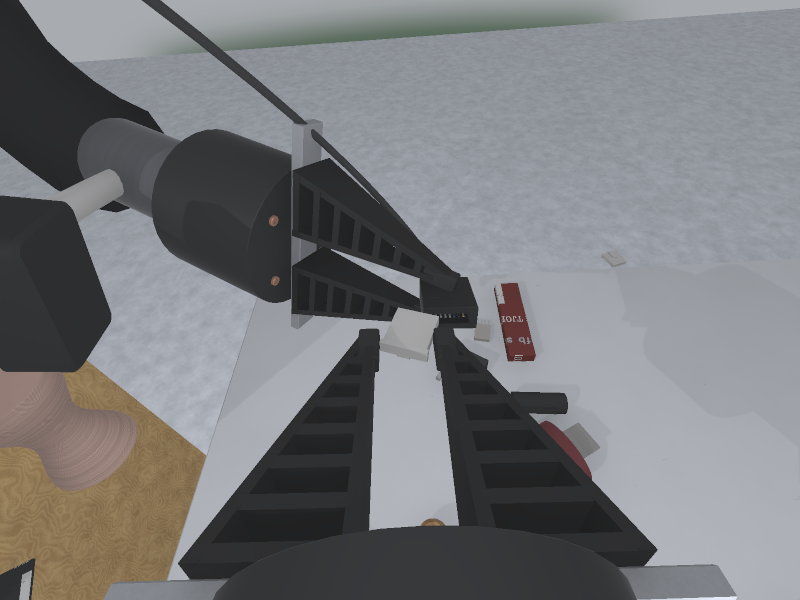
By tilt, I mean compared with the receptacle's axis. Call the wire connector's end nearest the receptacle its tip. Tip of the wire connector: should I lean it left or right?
Left.

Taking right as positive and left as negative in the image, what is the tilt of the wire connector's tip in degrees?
22°

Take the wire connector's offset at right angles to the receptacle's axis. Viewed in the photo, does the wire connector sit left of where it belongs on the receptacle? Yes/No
Yes

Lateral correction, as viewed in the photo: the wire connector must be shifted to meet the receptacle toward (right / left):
Right

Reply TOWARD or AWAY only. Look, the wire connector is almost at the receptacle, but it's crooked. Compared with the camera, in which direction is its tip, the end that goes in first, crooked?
TOWARD

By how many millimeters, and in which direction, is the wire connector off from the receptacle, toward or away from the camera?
11.8 mm toward the camera

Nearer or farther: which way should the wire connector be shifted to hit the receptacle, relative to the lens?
Farther

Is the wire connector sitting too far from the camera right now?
No
